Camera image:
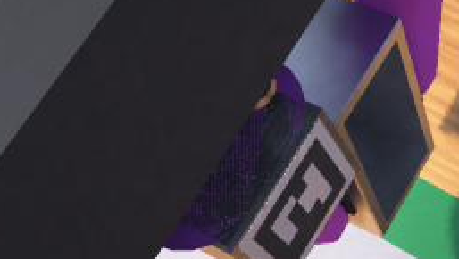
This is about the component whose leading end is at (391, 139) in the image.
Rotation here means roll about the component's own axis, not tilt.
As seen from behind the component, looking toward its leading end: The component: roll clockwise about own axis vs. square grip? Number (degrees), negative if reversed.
-5

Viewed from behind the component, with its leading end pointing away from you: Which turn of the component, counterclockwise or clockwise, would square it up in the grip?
Clockwise

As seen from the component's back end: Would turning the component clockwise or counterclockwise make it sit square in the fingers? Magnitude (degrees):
Clockwise, 5°

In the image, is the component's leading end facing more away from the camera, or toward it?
Toward

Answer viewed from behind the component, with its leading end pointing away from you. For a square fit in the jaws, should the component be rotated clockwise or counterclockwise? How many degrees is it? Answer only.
Clockwise, 5°
